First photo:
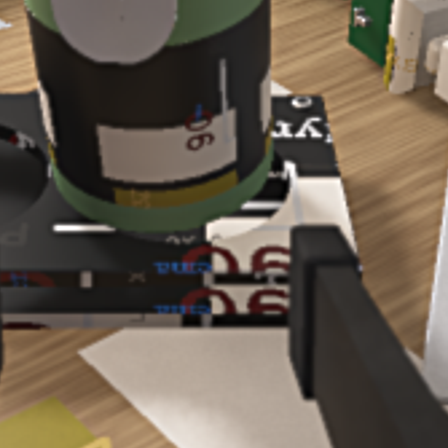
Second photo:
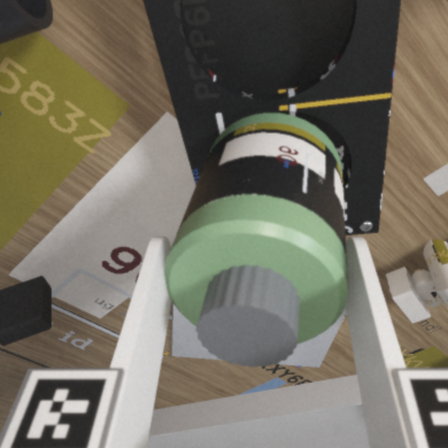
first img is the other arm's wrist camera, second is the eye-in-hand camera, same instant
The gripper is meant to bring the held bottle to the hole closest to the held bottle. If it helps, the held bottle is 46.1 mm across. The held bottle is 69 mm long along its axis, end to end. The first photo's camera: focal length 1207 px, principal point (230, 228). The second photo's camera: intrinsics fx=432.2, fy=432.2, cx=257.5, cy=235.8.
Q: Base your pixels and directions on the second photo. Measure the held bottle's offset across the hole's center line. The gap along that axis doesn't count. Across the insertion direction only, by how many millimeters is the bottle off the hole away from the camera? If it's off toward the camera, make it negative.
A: -3.6 mm
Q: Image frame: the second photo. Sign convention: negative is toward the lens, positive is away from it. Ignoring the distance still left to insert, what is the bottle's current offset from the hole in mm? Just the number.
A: -3.6
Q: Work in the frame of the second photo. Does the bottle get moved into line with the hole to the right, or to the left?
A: right
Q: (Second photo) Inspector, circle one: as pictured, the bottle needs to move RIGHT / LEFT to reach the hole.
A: Right
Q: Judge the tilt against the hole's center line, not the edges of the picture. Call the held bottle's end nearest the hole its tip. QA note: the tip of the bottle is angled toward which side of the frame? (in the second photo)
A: Right
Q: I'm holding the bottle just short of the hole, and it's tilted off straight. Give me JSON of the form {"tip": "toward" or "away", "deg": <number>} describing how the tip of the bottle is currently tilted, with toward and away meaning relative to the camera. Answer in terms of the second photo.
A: {"tip": "away", "deg": 4}
